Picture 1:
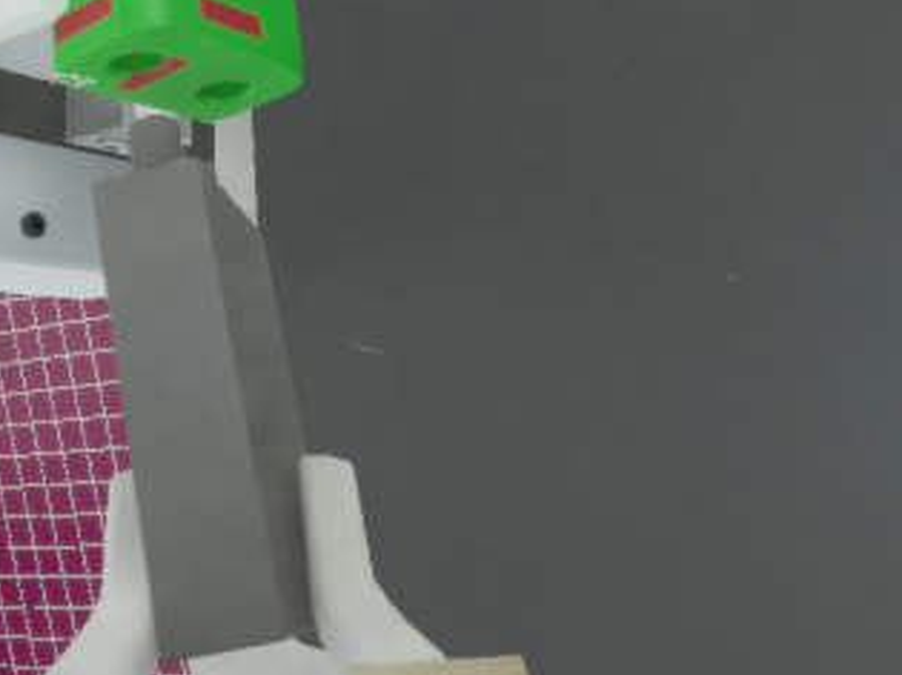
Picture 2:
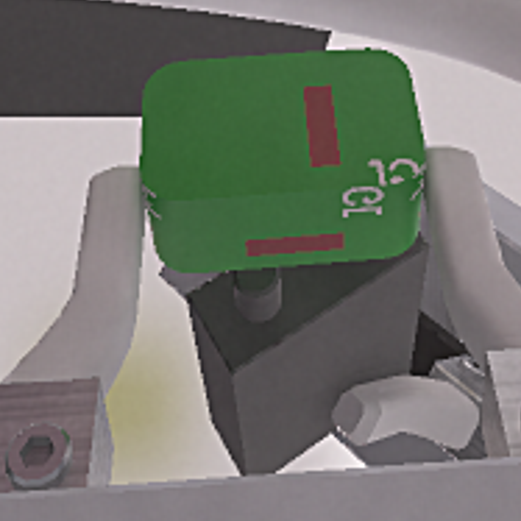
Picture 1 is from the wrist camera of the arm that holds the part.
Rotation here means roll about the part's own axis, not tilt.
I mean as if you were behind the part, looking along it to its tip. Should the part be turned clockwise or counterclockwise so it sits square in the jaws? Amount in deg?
14° clockwise
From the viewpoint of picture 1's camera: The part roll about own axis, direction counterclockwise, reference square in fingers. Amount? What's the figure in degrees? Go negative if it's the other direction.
14
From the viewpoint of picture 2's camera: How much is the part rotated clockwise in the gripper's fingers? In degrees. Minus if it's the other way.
14
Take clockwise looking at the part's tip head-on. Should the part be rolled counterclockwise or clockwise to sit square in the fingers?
Counterclockwise
